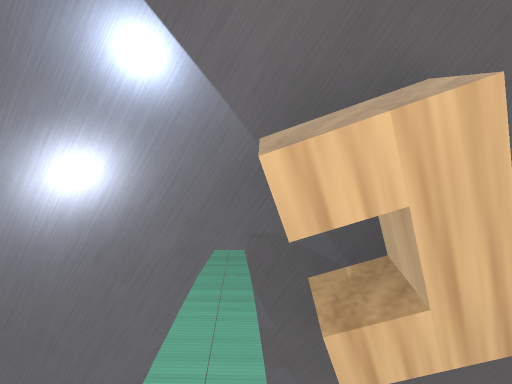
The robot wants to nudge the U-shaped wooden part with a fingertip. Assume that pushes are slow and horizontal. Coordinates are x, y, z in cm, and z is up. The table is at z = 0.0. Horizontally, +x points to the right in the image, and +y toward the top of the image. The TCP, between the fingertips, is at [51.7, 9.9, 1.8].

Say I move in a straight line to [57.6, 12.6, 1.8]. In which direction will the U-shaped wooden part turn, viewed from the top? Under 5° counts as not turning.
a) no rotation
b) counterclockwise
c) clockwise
c
